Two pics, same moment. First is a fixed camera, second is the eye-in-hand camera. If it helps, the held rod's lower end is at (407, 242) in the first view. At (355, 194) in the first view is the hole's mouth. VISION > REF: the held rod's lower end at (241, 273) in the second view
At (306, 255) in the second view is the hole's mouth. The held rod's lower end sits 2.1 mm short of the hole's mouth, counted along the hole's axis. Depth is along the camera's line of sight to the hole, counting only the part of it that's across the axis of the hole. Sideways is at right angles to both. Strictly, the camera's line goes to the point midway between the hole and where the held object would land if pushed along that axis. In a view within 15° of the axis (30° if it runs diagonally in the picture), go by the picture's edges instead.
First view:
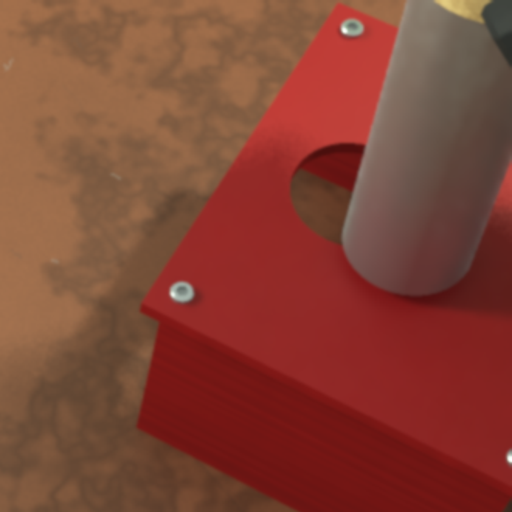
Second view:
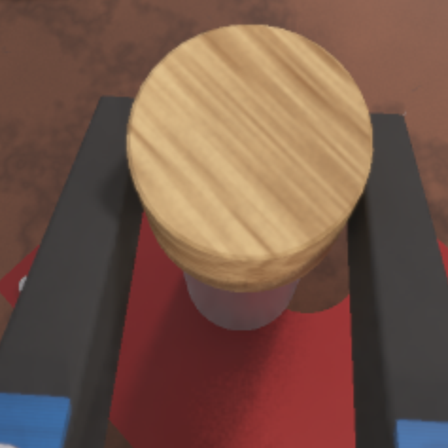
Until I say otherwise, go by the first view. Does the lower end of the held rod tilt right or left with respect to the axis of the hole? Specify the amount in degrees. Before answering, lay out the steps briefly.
Lower end at (407, 242)
50 mm back along its center line: (468, 59)
If it were straight, that would be at (480, 68)
The difference has a component of 13.8 px left
At about 6.39 px/mm, that's 13.8 / 6.39 = 2.2 mm
Its tail end leans asin(2.2 / 50) = 3° that way, so its lower end points right
Final answer: Right, 3°
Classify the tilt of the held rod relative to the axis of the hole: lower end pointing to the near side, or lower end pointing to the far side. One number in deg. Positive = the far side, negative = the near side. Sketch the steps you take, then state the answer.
If it were straight, the held rod would be seen about 37° from end-on
It's seen about 38° from end-on
Its tail end leans 38 - 37 = 1° to the far side, so its lower end points to the near side
Final answer: -1
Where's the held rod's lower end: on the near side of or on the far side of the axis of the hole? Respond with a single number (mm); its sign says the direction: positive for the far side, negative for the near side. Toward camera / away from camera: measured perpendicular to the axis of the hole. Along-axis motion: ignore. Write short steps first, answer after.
Lower end at (407, 242), hole at (355, 194)
Gap along the axis ≈ 2.1 mm
Pushed straight in, it lands at (405, 249)
Its miss has a component of 36.2 px to the near side
Scale that way ≈ 4.28 px/mm
Offset = 36.2 / 4.28 = 8.5 mm
Final answer: -8.5
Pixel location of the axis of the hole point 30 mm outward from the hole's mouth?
(390, 94)
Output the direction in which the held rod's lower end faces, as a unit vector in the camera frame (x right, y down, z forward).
[0.06, 0.53, 0.84]
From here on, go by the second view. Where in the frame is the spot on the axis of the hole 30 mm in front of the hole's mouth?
(311, 229)
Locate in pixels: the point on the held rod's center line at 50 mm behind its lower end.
(244, 223)
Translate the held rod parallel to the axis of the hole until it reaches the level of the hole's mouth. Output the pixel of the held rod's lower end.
(241, 275)
